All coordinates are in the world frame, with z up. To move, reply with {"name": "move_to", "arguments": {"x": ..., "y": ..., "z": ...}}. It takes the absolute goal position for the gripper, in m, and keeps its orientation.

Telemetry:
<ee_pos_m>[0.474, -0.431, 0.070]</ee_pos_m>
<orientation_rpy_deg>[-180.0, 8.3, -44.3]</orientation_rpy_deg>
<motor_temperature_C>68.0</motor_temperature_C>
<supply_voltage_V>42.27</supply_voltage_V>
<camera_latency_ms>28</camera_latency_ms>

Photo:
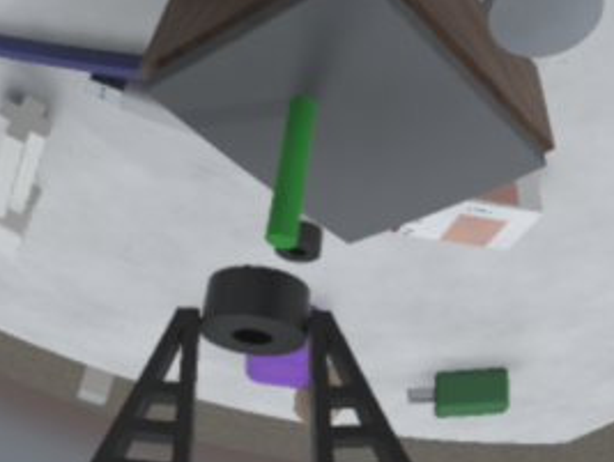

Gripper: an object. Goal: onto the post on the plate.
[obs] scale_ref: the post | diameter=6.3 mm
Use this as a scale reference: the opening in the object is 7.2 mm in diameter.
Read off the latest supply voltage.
42.27 V
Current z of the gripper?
0.070 m
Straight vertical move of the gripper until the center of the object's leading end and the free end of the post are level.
{"name": "move_to", "arguments": {"x": 0.474, "y": -0.431, "z": 0.057}}
